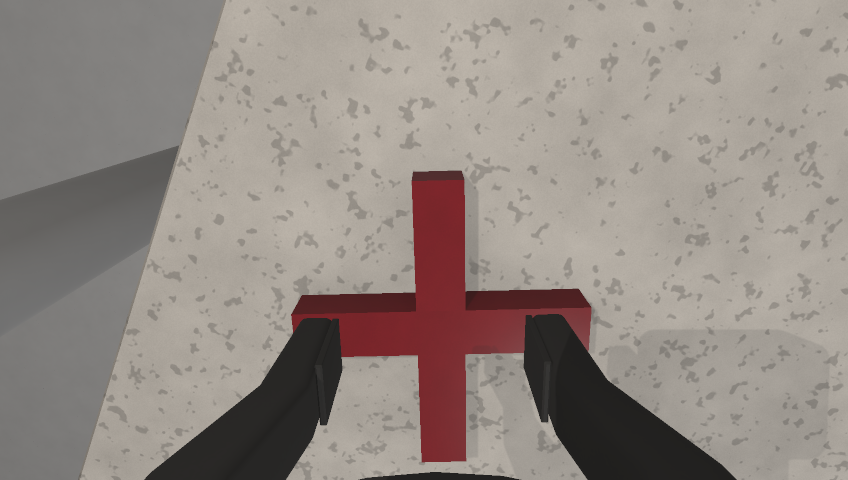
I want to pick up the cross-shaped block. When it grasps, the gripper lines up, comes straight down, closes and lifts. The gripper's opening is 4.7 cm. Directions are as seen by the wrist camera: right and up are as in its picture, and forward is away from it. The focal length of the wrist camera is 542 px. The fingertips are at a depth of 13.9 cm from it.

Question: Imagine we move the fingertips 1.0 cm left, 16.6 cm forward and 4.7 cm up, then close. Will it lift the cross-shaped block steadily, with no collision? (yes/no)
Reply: no

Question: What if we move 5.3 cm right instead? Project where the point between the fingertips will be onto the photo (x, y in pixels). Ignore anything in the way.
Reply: [638, 342]

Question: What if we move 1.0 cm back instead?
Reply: [433, 351]

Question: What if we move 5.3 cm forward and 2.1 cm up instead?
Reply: [430, 256]

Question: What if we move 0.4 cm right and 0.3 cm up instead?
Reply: [448, 331]
